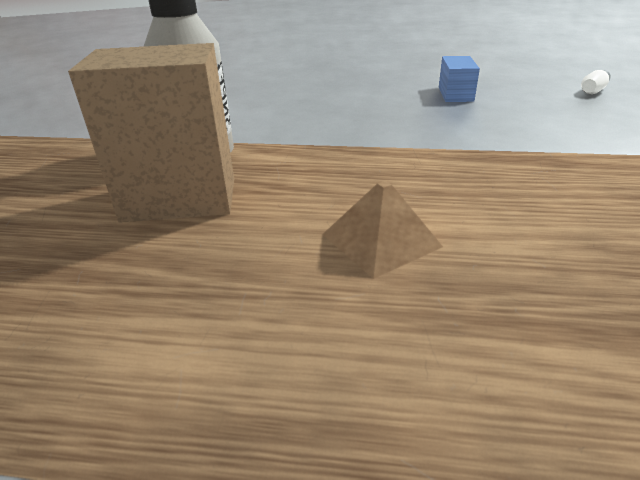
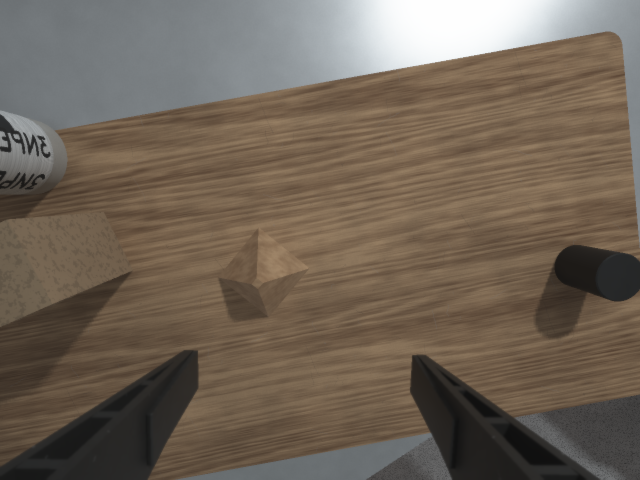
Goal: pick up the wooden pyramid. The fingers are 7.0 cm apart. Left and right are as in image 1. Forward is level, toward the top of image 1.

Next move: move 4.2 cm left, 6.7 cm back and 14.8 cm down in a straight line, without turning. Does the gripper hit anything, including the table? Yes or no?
No
